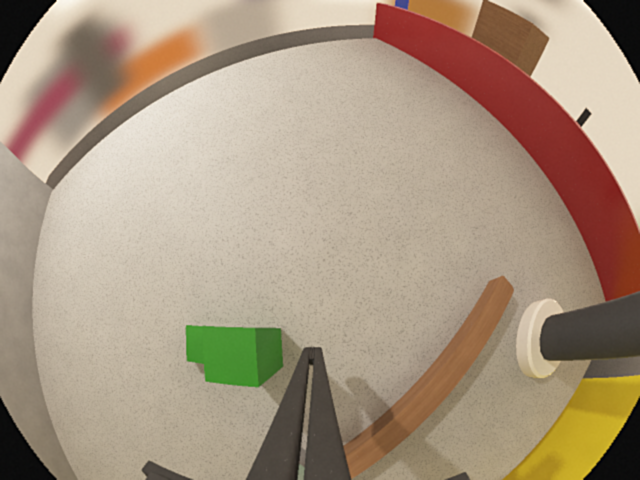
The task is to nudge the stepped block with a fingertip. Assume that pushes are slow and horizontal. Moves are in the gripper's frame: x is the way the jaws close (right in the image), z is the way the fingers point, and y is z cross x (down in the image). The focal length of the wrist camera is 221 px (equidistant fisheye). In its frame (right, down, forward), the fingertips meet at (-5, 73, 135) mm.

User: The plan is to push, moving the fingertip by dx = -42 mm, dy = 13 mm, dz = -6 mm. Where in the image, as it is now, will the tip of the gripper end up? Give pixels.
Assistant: (252, 367)

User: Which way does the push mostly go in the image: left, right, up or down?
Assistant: left

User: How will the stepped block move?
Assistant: It slides, and turns clockwise by about 30° (seen from above).
